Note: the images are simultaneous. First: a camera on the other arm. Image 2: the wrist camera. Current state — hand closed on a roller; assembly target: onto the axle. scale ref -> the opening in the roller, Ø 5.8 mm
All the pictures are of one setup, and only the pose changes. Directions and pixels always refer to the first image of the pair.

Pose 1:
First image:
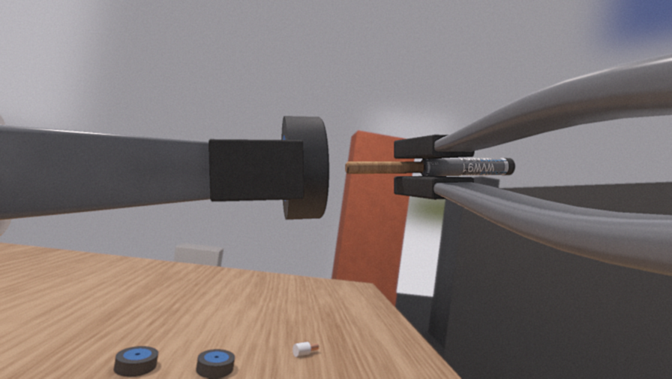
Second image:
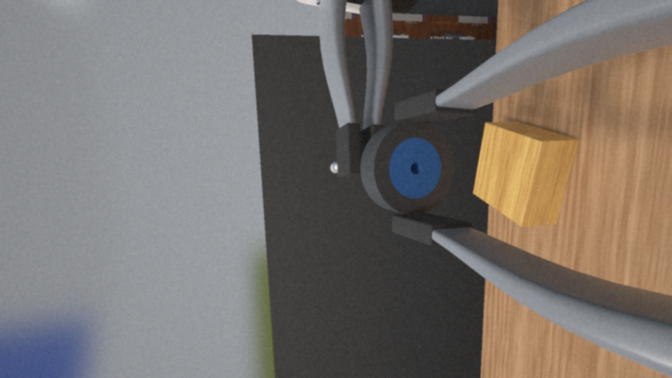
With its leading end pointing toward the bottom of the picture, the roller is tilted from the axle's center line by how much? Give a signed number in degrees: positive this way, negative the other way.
0
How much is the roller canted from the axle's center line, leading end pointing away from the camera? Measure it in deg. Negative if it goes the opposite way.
0
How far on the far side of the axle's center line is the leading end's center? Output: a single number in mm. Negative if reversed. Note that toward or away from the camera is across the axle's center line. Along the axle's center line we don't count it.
0
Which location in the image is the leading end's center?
[319, 168]
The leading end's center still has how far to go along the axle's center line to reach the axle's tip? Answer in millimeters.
12 mm

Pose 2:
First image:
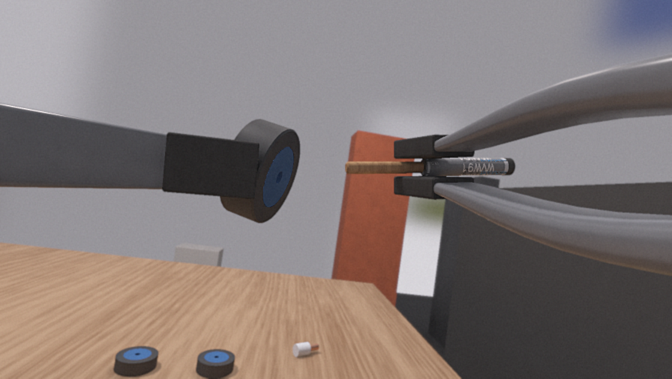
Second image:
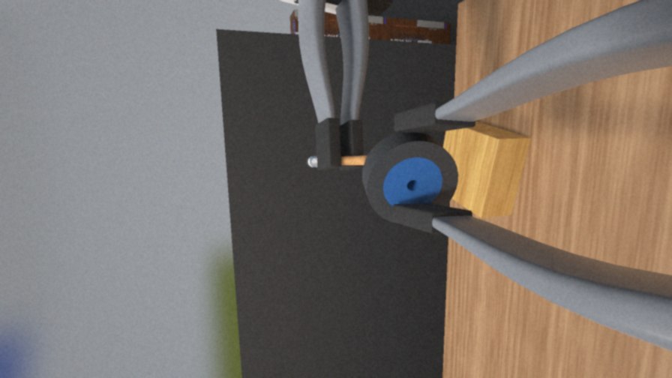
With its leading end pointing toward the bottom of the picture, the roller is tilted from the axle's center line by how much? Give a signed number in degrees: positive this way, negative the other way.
19
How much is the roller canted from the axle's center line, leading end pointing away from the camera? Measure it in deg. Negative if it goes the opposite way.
-26
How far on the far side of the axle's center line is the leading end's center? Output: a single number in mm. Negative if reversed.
6
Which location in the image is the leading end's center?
[279, 177]
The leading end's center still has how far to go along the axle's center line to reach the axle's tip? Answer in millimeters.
29 mm

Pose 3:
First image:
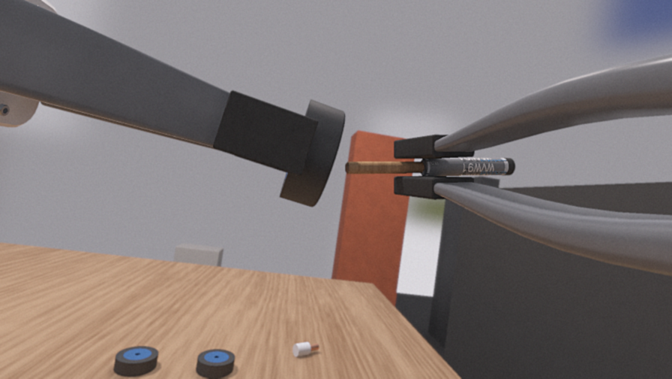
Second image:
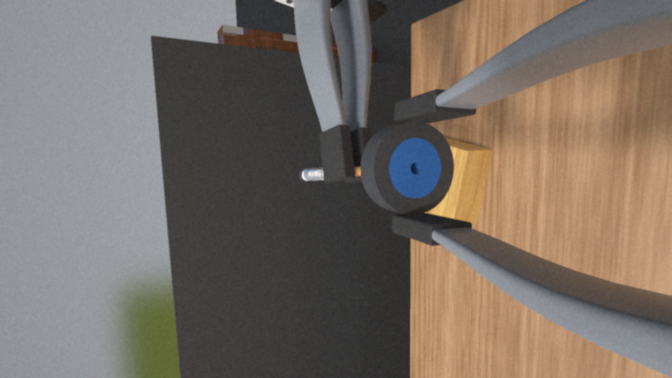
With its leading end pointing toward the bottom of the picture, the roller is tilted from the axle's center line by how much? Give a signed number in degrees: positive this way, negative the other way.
19
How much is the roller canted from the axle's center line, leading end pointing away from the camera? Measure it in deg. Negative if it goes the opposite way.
-4
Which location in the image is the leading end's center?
[328, 160]
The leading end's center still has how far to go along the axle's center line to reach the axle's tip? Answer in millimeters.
8 mm

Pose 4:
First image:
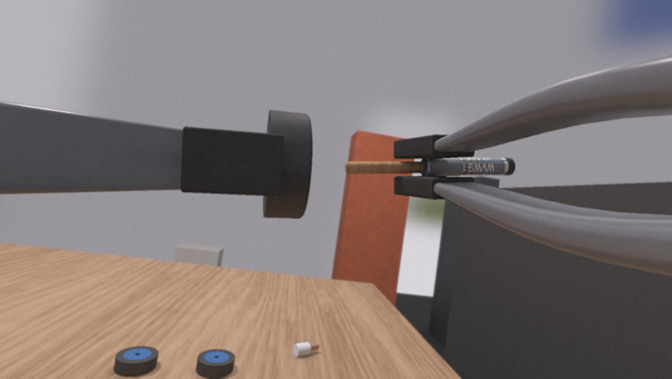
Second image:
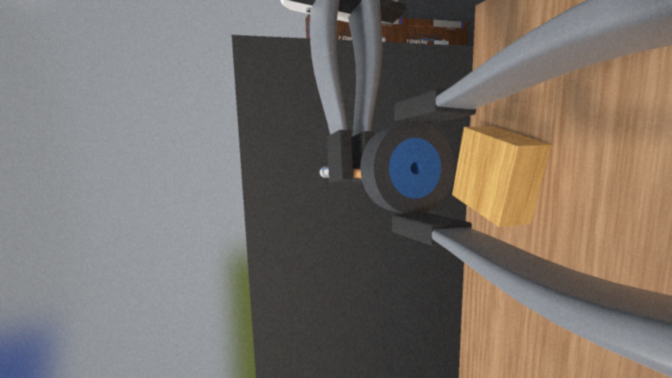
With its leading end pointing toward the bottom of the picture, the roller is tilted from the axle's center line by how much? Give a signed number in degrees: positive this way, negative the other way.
4
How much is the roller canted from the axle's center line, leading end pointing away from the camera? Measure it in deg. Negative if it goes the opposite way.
1
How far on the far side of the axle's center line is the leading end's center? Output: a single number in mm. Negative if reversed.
-3
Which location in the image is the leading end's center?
[303, 166]
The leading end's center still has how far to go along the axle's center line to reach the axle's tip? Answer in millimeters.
19 mm

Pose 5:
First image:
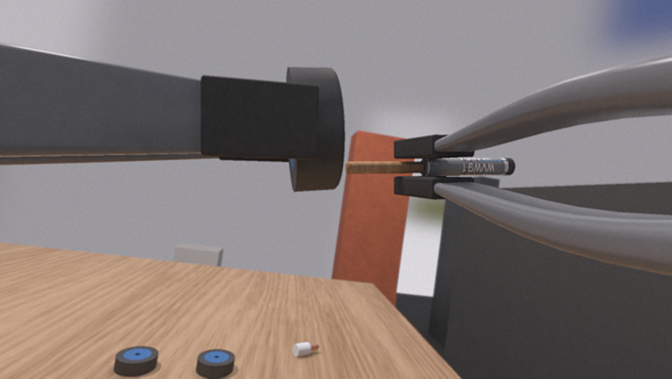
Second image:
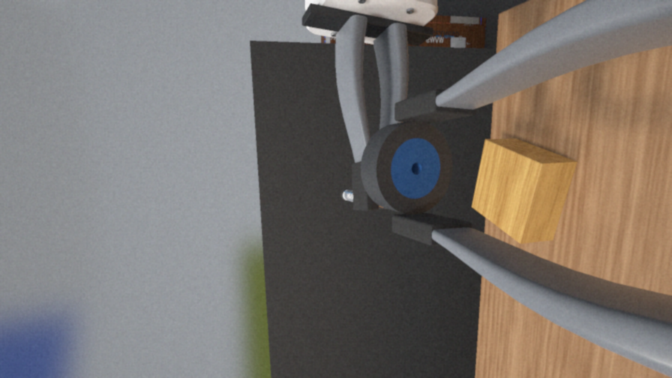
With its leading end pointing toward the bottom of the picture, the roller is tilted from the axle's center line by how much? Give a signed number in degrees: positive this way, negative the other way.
-2
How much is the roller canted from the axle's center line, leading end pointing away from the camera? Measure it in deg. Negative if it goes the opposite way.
-1
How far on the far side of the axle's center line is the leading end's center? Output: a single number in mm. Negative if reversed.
-23
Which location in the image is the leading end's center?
[332, 130]
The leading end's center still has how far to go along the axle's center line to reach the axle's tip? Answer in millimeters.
11 mm
